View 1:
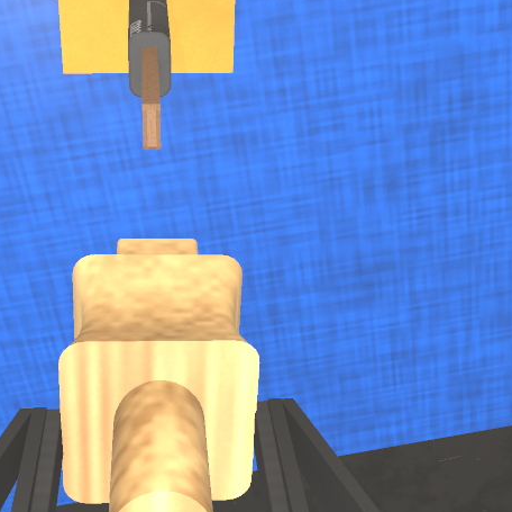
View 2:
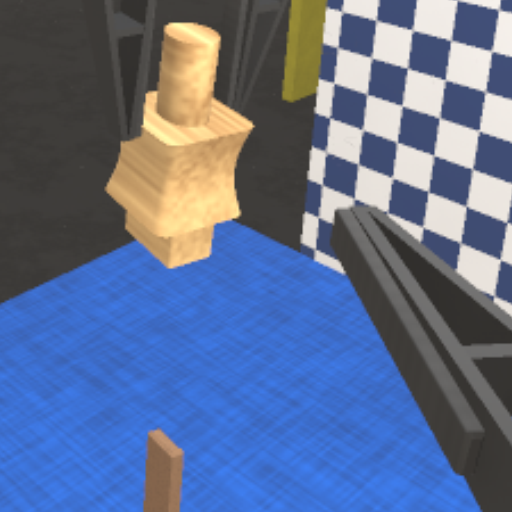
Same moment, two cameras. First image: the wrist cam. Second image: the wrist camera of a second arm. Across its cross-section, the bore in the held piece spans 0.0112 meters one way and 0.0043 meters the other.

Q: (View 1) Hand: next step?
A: Swing the held piece's rear end 4° away from the viewer, pivoting on its leading end. Shift the held piece 4 mm toward the viewer. Then guide it straight on.
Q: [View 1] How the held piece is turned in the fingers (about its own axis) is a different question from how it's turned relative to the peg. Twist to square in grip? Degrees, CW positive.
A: -2°
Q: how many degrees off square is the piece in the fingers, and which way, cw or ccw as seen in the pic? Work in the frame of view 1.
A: 2° cw
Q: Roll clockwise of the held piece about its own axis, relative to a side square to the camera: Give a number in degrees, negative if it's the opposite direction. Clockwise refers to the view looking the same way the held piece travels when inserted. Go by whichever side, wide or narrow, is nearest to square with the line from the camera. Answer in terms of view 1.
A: +2
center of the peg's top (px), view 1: (151, 128)
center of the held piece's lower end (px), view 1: (156, 290)
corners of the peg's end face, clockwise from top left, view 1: (142, 106), (159, 106), (160, 150), (143, 150)
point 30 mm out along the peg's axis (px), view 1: (153, 190)
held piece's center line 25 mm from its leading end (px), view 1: (158, 375)
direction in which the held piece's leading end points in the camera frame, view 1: [-0.10, -0.42, 0.90]
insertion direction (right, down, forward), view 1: [-0.10, -0.49, 0.87]
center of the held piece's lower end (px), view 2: (166, 242)
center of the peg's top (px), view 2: (165, 440)
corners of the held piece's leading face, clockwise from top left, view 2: (123, 228), (164, 217), (211, 256), (168, 270)
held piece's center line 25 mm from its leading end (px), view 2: (177, 156)
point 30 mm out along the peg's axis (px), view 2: (171, 345)
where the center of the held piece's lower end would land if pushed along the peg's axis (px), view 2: (155, 430)
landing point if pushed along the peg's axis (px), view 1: (152, 147)
